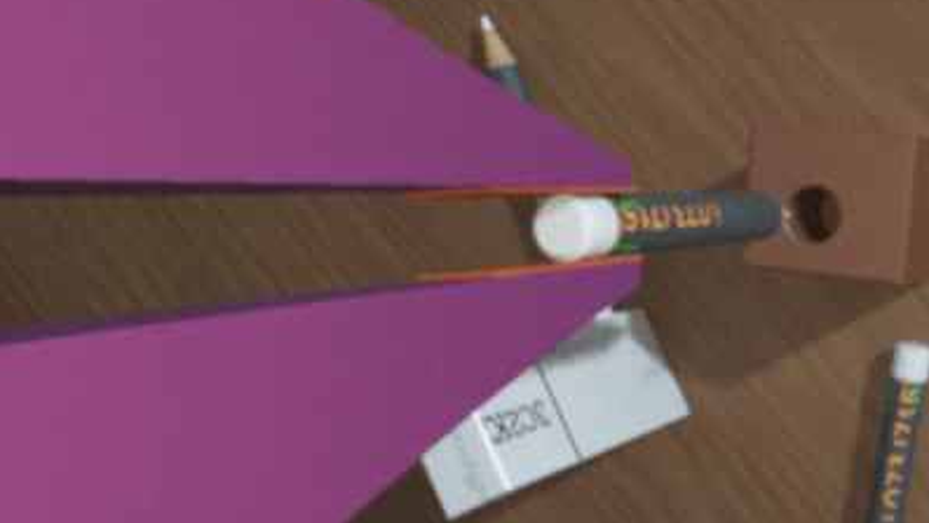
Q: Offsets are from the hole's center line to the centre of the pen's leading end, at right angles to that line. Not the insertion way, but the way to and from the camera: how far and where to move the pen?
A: 2 mm closer to the camera

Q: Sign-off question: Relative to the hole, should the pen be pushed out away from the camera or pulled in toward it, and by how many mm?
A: In toward the camera, 2 mm
